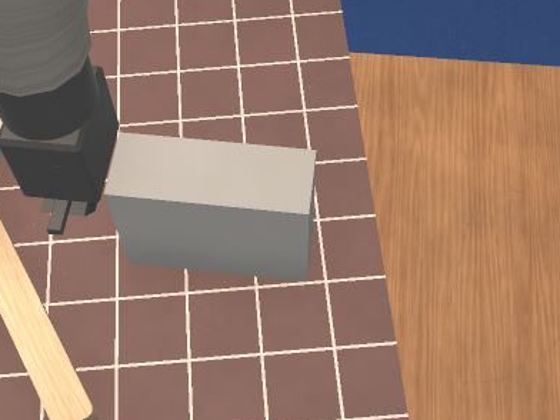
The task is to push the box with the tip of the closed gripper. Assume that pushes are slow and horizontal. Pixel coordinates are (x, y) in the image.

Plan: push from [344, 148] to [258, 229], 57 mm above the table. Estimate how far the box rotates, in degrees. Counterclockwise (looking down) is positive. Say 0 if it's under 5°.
-37
